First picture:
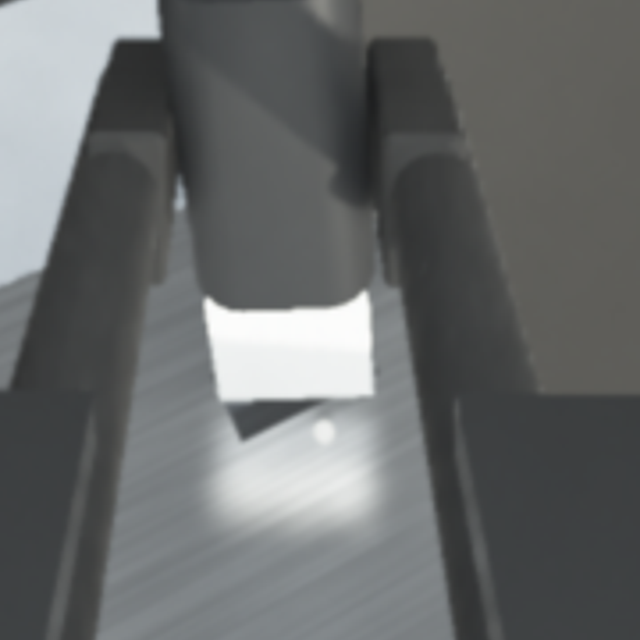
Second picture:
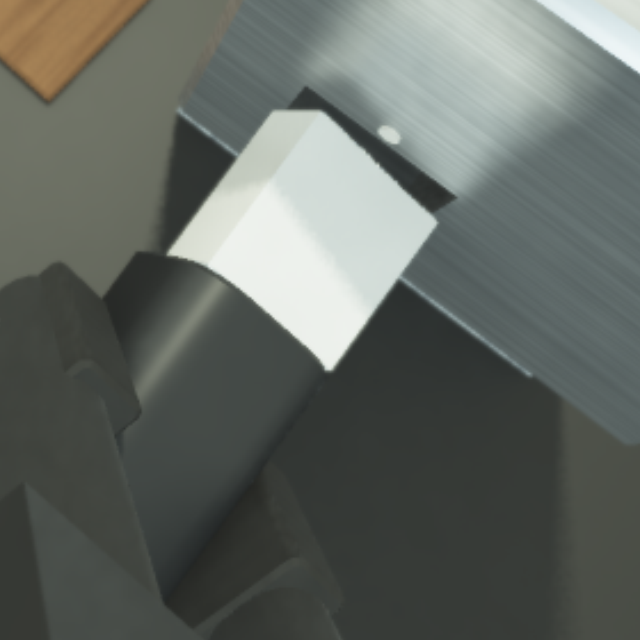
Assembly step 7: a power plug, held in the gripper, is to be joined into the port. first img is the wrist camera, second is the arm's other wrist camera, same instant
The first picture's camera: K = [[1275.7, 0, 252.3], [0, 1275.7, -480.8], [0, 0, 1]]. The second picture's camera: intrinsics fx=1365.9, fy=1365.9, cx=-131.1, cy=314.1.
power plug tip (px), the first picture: (295, 338)
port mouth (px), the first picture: (285, 352)
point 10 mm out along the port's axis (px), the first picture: (283, 293)
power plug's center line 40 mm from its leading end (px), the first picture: (269, 82)
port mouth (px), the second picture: (361, 158)
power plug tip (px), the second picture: (339, 163)
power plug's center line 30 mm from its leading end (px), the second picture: (152, 418)
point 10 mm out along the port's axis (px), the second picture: (295, 240)
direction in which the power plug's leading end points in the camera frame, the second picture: [0.60, -0.80, 0.05]
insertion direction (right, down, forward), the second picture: [0.63, -0.77, 0.05]
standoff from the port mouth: 1.6 mm
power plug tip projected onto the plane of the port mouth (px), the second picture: (350, 150)
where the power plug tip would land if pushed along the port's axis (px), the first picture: (295, 347)
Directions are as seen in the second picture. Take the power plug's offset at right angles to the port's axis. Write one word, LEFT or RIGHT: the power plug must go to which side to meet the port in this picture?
RIGHT
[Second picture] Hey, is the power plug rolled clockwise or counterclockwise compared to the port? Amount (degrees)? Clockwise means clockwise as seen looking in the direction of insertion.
clockwise, 25°
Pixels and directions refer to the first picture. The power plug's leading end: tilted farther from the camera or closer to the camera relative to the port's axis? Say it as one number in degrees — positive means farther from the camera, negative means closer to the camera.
1
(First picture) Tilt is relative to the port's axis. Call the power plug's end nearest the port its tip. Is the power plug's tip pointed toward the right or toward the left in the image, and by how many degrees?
Toward the right, 2°
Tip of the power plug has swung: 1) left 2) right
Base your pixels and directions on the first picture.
2
